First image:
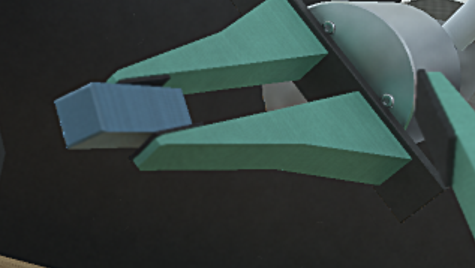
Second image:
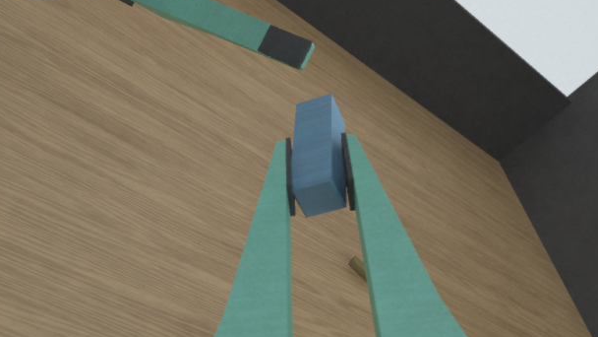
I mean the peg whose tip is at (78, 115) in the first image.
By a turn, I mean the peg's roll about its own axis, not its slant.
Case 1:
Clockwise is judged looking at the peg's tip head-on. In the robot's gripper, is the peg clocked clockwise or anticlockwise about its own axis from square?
clockwise
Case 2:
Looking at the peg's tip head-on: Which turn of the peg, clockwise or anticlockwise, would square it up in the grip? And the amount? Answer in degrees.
anticlockwise, 17.4°
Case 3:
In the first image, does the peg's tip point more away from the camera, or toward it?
toward
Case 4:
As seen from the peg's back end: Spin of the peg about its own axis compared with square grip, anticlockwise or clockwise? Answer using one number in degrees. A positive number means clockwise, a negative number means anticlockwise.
-17.4
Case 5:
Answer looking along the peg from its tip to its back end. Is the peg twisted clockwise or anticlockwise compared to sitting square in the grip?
clockwise
